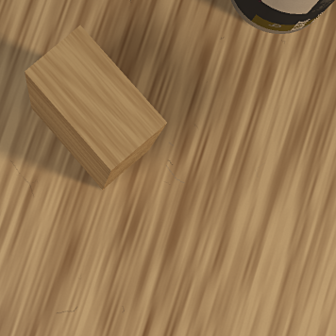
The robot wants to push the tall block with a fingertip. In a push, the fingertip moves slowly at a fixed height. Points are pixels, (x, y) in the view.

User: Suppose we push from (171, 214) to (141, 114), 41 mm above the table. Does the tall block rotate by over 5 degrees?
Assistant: Yes
